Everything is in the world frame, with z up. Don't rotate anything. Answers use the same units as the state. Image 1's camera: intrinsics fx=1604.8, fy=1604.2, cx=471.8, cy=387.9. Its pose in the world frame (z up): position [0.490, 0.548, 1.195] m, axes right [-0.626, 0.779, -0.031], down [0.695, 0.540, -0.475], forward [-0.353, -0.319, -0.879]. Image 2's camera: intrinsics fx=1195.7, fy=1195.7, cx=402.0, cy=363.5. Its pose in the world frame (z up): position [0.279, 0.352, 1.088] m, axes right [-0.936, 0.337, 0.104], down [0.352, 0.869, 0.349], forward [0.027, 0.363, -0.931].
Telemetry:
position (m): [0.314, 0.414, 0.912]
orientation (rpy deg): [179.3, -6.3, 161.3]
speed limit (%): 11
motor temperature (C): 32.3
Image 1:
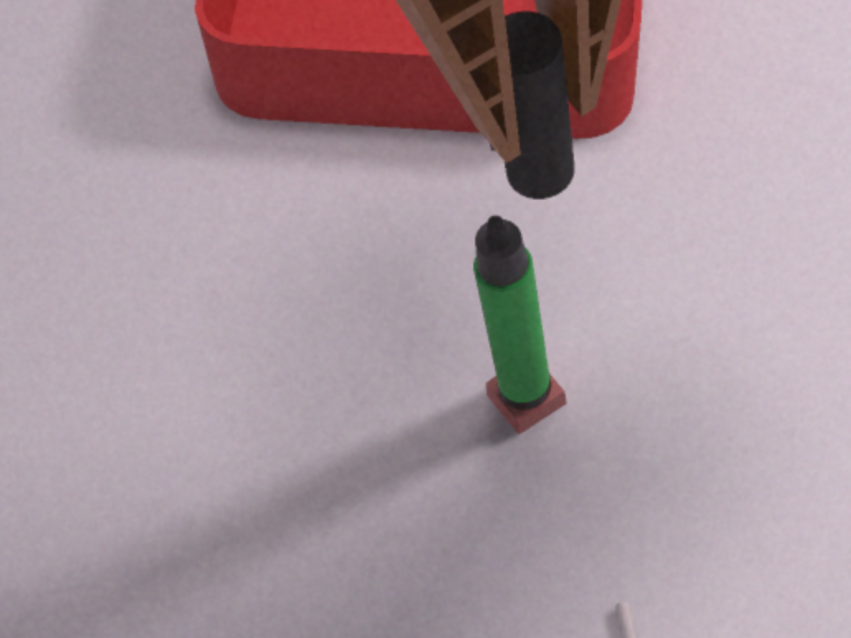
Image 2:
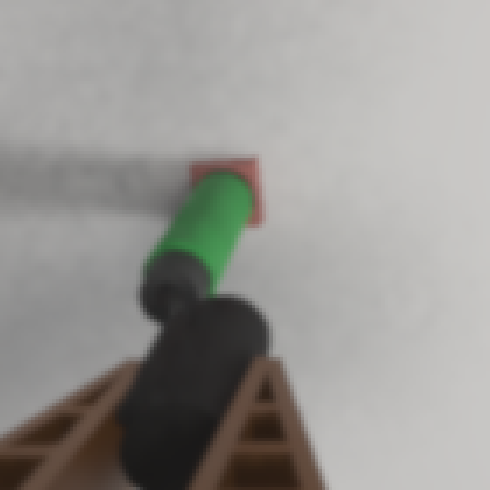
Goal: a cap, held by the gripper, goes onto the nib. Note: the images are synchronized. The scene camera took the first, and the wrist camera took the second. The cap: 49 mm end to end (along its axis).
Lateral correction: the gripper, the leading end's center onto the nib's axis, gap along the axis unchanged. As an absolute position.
[0.326, 0.409, 0.911]
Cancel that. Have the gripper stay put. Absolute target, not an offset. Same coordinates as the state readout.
[0.314, 0.414, 0.912]
